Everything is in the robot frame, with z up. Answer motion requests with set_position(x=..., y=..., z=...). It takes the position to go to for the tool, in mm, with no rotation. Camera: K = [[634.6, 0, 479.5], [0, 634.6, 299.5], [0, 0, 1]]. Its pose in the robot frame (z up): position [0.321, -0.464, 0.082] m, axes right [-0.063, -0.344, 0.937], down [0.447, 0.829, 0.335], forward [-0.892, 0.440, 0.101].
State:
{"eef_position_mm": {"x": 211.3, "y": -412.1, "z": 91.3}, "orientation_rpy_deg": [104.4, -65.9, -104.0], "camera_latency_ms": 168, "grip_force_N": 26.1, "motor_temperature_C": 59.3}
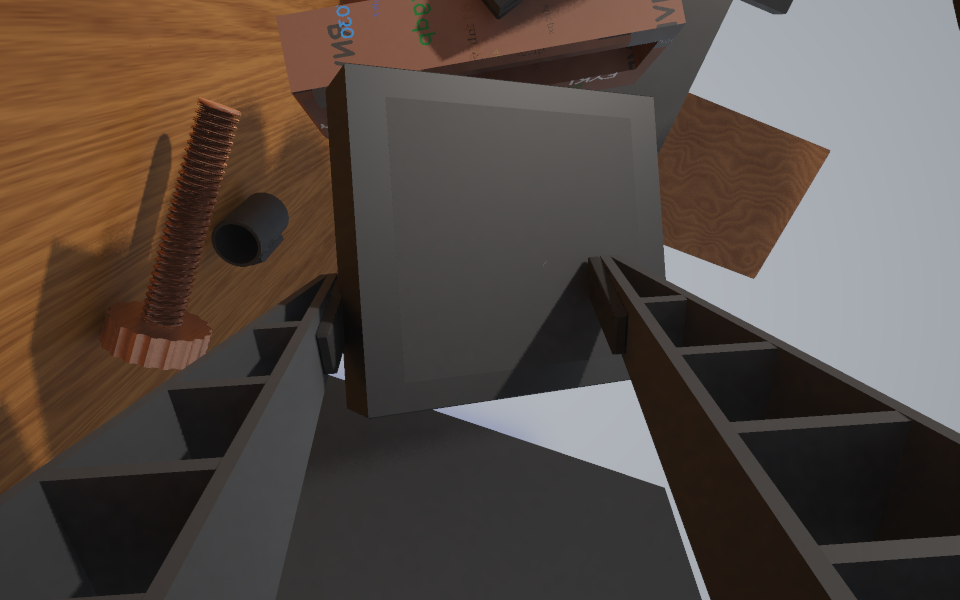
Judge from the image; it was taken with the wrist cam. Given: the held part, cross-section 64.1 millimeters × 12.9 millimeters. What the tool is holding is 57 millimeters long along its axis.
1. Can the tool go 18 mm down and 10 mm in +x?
set_position(x=221.3, y=-412.1, z=73.3)
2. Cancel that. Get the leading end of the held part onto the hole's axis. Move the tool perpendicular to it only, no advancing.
set_position(x=200.1, y=-406.7, z=92.5)
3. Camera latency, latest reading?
168 ms
